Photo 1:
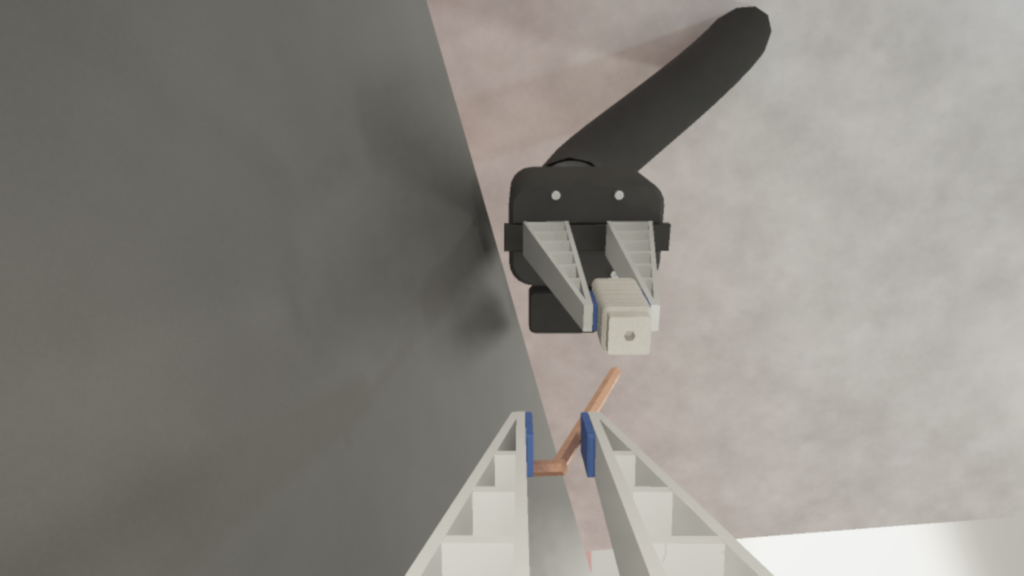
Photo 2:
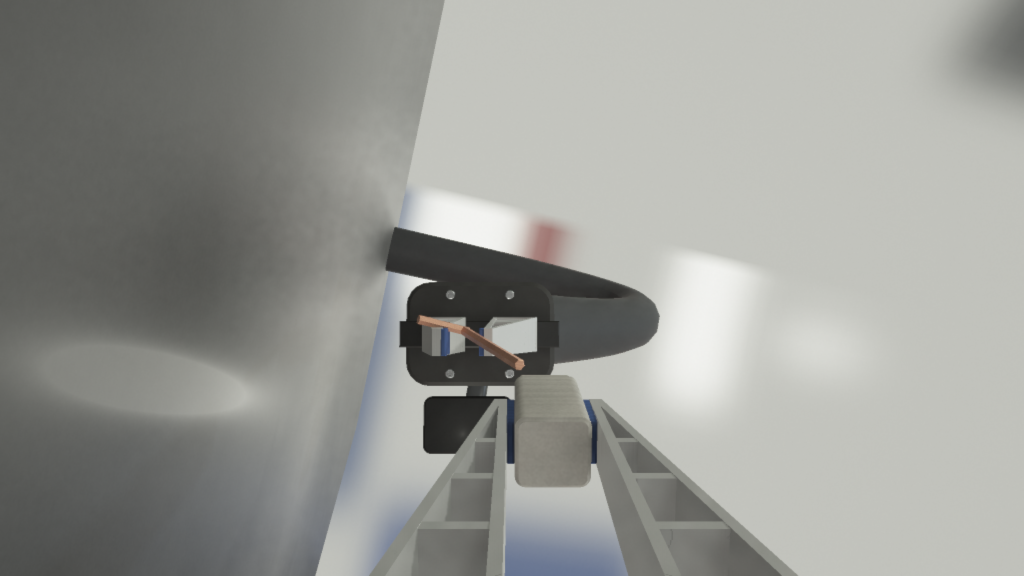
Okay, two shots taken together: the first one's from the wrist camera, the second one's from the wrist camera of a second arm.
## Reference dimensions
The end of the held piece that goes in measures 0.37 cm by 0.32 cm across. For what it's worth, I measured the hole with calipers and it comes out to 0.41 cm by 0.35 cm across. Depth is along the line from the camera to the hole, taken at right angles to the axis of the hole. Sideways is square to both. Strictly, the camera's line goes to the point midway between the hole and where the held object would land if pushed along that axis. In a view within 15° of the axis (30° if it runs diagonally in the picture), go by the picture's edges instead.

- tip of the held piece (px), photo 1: (615, 371)
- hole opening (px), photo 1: (629, 336)
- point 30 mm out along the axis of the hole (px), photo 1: (647, 378)
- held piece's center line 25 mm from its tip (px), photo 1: (592, 409)
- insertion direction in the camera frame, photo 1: [0.01, -0.33, 0.95]
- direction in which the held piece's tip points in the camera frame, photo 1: [0.40, -0.30, 0.87]
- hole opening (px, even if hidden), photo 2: (544, 397)
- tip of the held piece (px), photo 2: (519, 364)
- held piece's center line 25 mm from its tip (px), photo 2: (490, 346)
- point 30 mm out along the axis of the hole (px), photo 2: (539, 367)
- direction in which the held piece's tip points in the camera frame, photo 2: [0.39, 0.13, -0.91]
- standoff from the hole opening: 1.59 cm
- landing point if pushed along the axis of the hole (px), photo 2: (520, 380)
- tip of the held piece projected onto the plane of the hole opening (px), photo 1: (608, 350)
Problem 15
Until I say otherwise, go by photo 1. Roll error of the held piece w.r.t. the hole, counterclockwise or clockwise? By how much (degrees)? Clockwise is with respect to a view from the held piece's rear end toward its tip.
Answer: 18° counterclockwise
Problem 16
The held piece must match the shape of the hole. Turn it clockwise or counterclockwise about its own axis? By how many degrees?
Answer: 18° clockwise
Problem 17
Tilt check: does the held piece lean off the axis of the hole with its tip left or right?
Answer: right
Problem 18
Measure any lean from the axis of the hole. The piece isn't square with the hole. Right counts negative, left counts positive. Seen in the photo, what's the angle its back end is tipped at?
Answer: 21°
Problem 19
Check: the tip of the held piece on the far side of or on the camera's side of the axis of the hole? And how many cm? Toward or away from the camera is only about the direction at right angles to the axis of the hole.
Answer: 0.22 cm to the far side
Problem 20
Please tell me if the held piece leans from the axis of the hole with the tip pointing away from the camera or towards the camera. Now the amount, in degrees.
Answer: 9° away
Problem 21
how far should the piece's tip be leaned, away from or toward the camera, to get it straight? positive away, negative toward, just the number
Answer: -9°
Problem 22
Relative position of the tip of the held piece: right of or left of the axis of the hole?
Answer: left
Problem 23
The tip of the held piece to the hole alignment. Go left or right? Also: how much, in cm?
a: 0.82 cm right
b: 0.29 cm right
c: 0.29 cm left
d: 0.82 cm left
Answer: a
